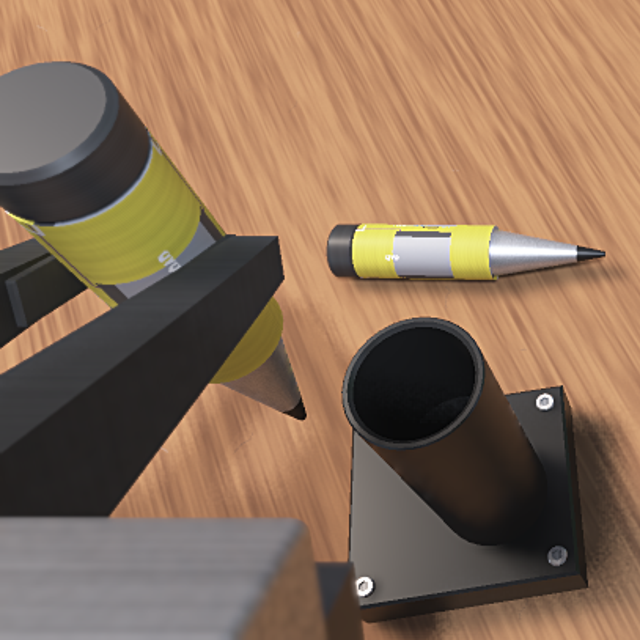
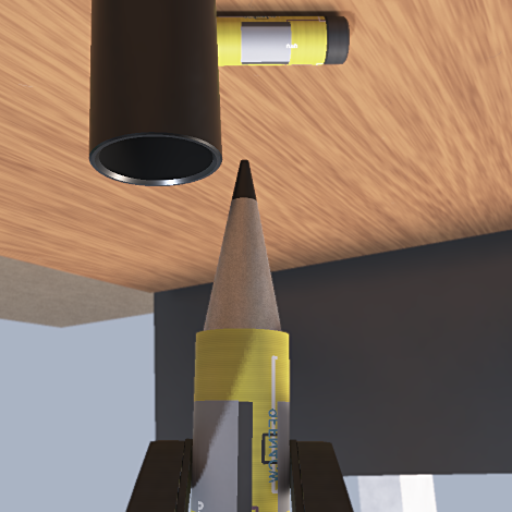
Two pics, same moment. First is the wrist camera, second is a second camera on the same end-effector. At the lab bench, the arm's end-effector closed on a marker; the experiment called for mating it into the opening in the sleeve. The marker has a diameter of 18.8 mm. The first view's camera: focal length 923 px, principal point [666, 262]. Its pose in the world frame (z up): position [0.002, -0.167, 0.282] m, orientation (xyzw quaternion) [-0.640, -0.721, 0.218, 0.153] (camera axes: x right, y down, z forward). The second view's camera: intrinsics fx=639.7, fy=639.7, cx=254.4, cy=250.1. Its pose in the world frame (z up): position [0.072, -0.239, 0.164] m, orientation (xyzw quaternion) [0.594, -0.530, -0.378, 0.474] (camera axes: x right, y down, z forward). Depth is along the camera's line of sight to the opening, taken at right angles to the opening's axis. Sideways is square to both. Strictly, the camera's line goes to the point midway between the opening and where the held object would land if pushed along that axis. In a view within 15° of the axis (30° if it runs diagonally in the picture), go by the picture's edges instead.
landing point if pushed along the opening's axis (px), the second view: [243, 142]
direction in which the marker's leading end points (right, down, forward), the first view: [0.00, 0.52, 0.86]
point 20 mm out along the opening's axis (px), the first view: [382, 339]
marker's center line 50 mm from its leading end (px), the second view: [241, 394]
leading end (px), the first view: [302, 416]
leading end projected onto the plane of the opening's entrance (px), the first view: [310, 424]
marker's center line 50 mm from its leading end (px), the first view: [196, 298]
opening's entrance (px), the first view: [412, 380]
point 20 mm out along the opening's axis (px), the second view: [157, 245]
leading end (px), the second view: [244, 161]
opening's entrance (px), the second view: [156, 163]

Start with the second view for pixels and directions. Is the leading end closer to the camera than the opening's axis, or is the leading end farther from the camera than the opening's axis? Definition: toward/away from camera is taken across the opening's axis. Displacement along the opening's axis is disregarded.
closer

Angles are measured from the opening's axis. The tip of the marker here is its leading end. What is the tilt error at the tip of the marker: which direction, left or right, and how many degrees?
Right, 3°

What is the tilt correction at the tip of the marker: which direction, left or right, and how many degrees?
Left, 3°
